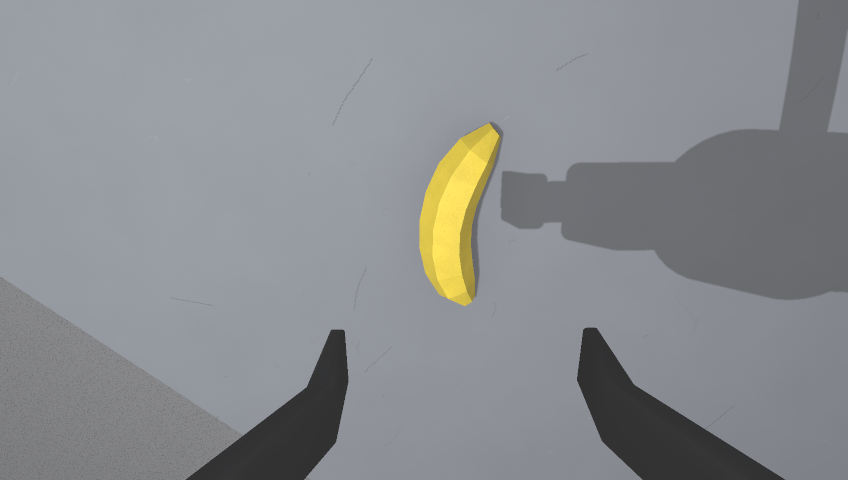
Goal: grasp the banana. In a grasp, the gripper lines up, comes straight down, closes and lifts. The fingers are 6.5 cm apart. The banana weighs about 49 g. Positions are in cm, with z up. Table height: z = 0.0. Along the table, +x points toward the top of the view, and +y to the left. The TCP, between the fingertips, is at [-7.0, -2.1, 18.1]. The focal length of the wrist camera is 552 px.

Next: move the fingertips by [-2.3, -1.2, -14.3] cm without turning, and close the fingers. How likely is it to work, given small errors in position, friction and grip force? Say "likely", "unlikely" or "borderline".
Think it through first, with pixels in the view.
Open fingertips: [405, 232] and [527, 231]
Their height above the table: 3.9 cm
Way in: clear.
Between the pads: nothing. They close 1.2 cm short of it.
Answer: unlikely
